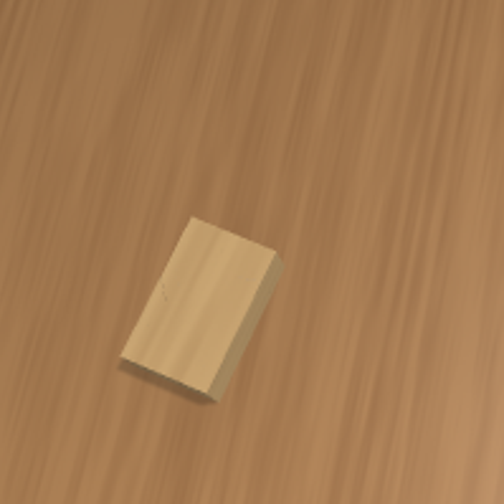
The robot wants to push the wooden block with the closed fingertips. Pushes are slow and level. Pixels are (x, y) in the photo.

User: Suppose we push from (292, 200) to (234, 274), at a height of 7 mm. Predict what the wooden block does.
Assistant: It slides along with almost no turn.
